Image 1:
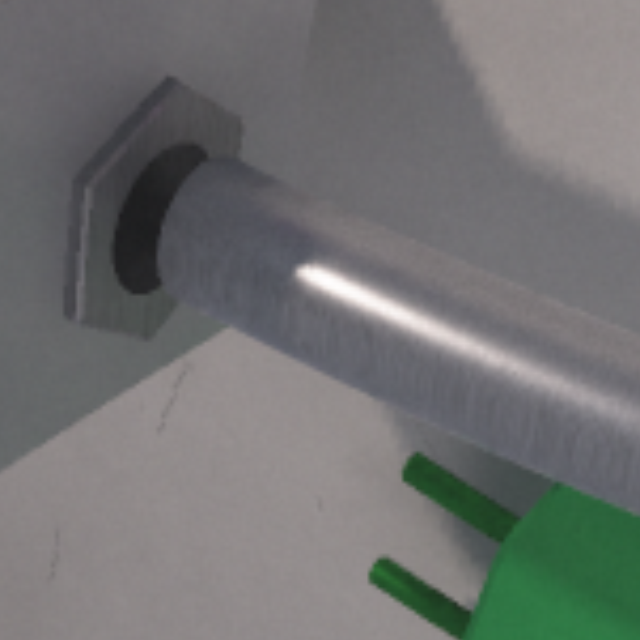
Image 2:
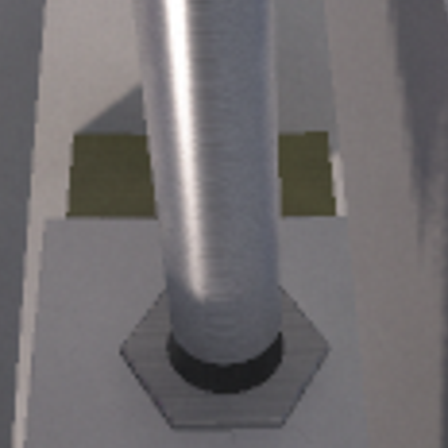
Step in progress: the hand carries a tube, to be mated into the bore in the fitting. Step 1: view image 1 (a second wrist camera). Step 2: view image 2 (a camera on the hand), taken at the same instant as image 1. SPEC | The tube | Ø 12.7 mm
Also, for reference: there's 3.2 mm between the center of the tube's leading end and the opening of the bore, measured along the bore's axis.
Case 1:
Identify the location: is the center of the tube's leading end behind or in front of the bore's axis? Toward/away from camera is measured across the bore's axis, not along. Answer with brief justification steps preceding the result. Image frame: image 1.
Image 1: tip at (204, 228), bore at (164, 218)
Image 2: tip at (225, 319), bore at (225, 346)
Let g be the gap along the axis, d the offset away from image 1's camera, and s the offset downward in image 1
s ≈ -1.0 mm
In image 1 it looks 3.5 mm out along the axis: 0.85 g + 0.53 d = 3.5
In image 2 it looks 0.0 mm across the axis (right is positive): 0.52 d + 0.85 s = 0.0
Solving: g = 3.1 mm, d = 1.6 mm
Final answer: Behind

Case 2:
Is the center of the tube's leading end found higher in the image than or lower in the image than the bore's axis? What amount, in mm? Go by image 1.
Higher, 1.0 mm

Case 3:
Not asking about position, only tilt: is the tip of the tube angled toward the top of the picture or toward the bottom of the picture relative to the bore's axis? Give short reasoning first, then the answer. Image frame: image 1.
Tip at (204, 228)
30 mm back along its center line: (502, 367)
If it were straight, that would be at (500, 383)
The difference has a component of 15.7 px toward the top of the picture
At about 12.89 px/mm, that's 15.7 / 12.89 = 1.2 mm
Its rear end leans asin(1.2 / 30) = 2° that way, so its tip points toward the bottom of the picture
Final answer: Down
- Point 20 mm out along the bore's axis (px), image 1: (350, 321)
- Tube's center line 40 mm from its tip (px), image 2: (209, 87)
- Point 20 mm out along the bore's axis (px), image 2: (227, 246)
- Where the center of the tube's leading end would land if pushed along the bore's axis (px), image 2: (225, 333)
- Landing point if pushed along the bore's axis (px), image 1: (177, 213)
